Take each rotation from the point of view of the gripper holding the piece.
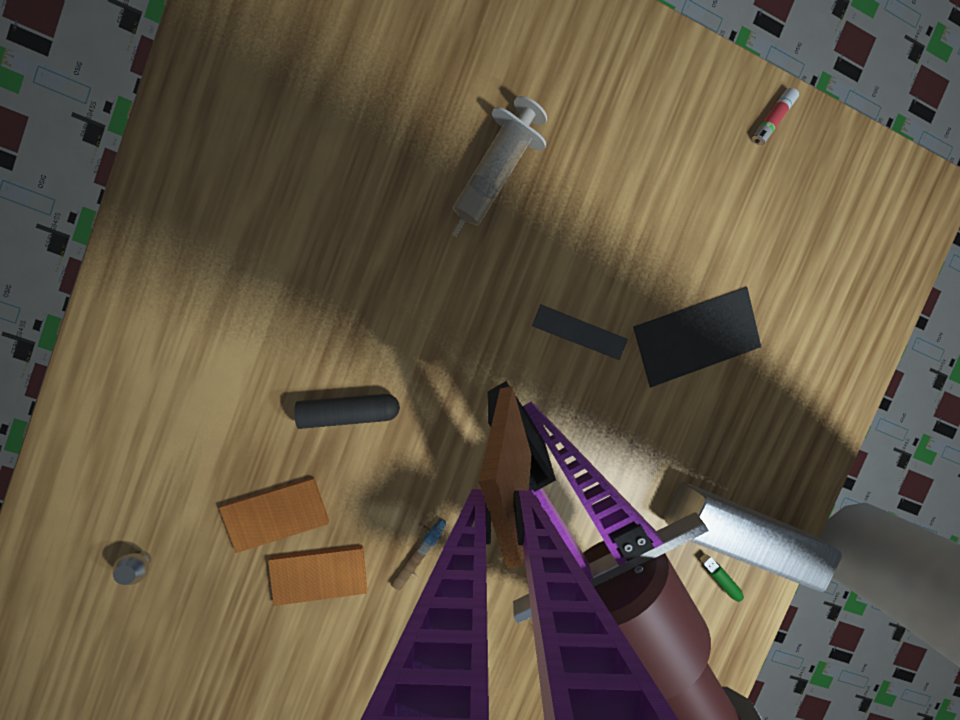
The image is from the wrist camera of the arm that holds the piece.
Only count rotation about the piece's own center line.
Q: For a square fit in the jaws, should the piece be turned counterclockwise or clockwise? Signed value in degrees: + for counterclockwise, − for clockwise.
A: -17
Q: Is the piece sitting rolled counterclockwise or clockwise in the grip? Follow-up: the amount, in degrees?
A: 17° counterclockwise
